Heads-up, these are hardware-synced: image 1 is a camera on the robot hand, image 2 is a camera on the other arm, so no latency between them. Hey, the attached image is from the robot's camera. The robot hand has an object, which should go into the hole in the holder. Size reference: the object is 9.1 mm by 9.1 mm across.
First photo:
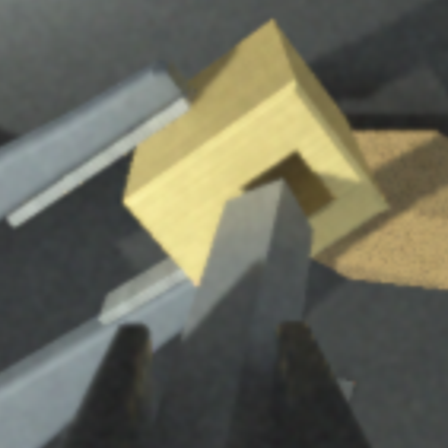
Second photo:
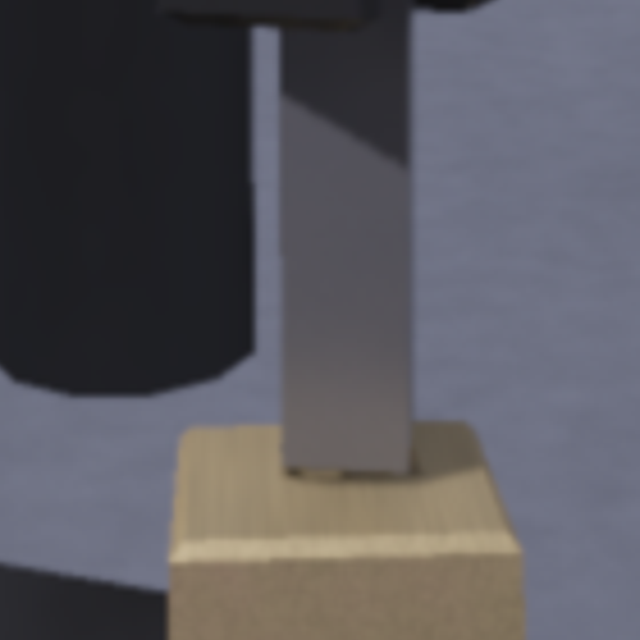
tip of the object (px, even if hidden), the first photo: [270, 213]
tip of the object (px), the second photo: [349, 441]
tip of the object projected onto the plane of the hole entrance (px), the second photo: [350, 469]
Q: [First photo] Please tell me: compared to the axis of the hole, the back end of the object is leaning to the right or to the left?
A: left
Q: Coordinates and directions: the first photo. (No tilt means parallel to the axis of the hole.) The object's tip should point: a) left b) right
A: a
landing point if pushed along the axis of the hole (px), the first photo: [269, 207]
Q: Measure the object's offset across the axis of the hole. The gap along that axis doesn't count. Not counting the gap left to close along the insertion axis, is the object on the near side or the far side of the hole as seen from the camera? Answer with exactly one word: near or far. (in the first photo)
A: far
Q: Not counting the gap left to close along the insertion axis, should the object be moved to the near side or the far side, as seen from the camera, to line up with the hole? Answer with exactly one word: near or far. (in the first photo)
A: near
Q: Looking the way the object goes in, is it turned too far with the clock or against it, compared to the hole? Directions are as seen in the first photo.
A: With it
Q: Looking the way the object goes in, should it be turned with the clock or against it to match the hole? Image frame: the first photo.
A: Against it
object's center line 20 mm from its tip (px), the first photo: [247, 310]
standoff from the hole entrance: 2 mm
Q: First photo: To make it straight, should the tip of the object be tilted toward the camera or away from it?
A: The tip should be tilted 7° away from the camera.
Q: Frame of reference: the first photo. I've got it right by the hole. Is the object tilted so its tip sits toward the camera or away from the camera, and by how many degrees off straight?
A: Tip toward the camera, 7°
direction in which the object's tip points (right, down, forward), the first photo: [0.19, -0.48, 0.85]
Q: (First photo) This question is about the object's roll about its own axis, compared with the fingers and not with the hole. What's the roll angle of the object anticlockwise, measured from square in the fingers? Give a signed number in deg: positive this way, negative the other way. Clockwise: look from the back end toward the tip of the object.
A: 30
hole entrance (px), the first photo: [289, 194]
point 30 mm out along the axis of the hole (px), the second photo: [338, 47]
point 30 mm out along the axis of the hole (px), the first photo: [316, 312]
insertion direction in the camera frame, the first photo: [-0.01, -0.34, 0.94]
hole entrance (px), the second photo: [348, 456]
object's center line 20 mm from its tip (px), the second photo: [348, 181]
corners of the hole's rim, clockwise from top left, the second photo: [285, 440], [406, 437], [415, 473], [287, 476]
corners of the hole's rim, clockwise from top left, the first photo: [242, 188], [297, 151], [335, 200], [281, 236]
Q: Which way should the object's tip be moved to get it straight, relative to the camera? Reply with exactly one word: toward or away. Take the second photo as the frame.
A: toward
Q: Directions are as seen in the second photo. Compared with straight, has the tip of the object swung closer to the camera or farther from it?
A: farther
